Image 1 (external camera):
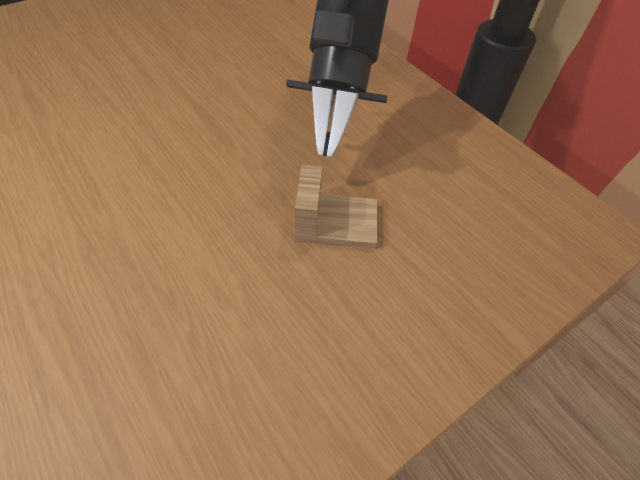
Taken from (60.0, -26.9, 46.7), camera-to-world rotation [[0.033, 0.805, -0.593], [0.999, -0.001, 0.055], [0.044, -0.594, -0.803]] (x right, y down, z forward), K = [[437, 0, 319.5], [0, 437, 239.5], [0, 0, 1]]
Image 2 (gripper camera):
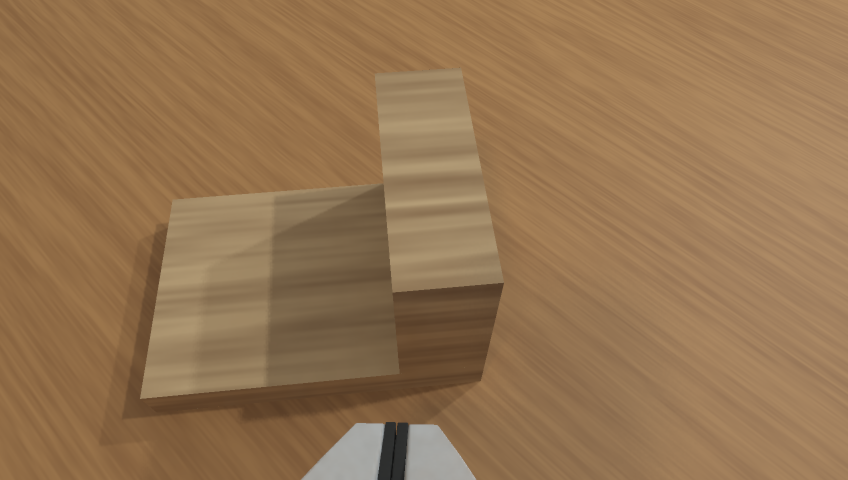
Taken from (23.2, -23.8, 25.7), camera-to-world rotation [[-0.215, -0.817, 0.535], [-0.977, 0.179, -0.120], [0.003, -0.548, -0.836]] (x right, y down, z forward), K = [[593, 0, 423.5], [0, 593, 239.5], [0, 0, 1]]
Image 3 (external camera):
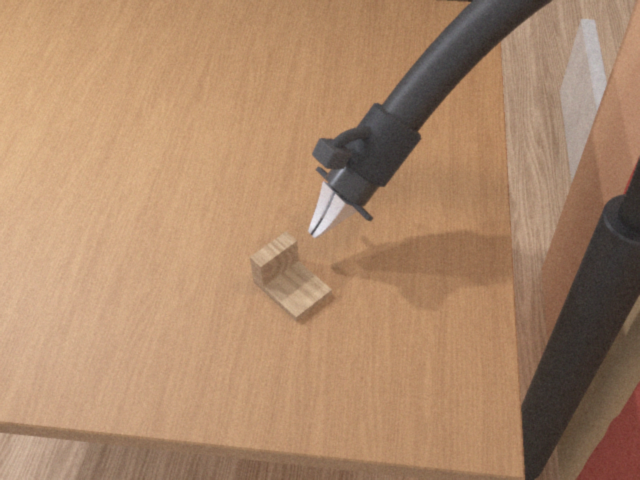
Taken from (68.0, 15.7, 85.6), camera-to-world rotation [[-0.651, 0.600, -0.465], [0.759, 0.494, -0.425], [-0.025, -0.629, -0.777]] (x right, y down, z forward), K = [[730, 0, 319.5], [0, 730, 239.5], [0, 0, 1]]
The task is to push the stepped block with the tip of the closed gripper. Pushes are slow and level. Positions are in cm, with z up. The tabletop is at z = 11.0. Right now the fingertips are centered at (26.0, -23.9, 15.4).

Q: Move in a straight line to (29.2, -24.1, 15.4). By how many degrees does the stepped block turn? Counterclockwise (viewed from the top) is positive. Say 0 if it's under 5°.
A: 0

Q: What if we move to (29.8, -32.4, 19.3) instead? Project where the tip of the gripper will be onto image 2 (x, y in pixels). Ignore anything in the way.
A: (841, 38)

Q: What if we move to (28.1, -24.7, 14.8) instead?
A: (415, 329)

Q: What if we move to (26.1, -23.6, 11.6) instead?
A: (387, 479)

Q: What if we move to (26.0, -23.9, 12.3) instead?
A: (401, 474)
